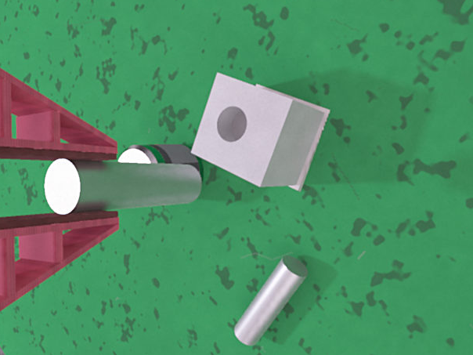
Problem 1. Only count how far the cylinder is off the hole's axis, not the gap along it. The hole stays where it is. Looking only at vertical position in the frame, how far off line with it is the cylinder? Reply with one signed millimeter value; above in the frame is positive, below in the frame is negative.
-22.8 mm
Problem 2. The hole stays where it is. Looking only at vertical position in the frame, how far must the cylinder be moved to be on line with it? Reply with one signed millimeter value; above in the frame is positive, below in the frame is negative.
+22.8 mm
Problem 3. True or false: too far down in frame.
True
